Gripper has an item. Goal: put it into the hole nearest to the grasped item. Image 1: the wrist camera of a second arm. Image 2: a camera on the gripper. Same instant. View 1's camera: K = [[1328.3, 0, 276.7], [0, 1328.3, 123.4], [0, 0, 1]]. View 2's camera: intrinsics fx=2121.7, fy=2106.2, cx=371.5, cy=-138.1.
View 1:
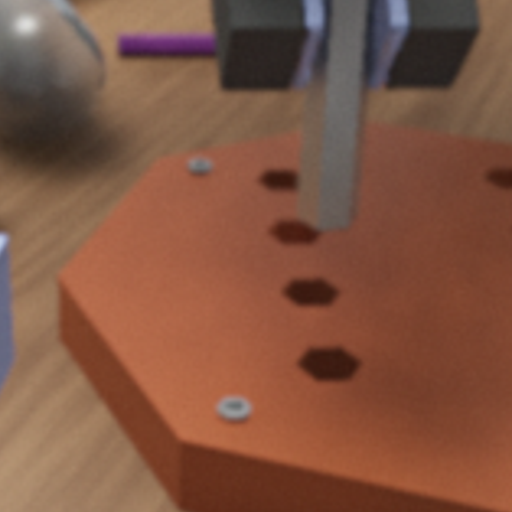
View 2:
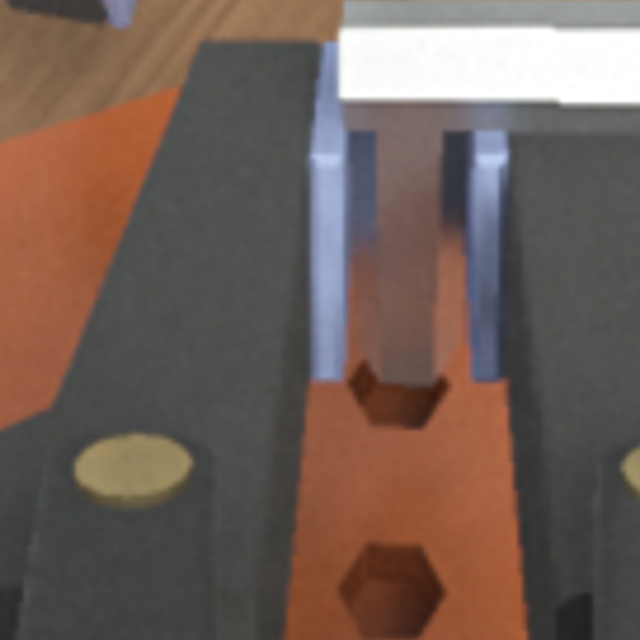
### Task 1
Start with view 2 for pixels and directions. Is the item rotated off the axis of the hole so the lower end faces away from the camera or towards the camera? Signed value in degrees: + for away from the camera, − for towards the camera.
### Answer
0

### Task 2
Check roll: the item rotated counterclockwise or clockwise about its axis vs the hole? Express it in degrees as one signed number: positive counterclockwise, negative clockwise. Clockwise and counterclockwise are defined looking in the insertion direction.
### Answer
1

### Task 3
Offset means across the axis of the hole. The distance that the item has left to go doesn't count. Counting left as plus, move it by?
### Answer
1 mm

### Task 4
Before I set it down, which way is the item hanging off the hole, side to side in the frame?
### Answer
Right

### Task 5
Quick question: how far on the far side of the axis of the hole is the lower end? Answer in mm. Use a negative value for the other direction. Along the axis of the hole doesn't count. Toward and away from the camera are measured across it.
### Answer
-4

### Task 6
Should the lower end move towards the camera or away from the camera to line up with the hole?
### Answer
Away

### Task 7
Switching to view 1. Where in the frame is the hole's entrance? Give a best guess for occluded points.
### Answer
(329, 363)

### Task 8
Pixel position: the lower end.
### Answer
(327, 219)

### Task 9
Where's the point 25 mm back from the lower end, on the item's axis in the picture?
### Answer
(341, 30)

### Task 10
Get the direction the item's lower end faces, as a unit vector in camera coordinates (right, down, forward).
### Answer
[-0.05, 0.91, 0.42]

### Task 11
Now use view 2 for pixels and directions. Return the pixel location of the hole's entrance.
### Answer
(398, 385)

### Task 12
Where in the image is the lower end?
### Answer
(407, 343)

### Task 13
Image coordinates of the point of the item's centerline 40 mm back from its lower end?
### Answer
(409, 70)

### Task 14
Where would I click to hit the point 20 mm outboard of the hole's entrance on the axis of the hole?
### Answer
(398, 281)

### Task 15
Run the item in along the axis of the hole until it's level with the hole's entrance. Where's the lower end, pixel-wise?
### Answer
(407, 436)

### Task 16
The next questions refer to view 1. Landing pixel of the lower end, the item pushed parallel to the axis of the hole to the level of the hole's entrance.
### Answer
(317, 344)
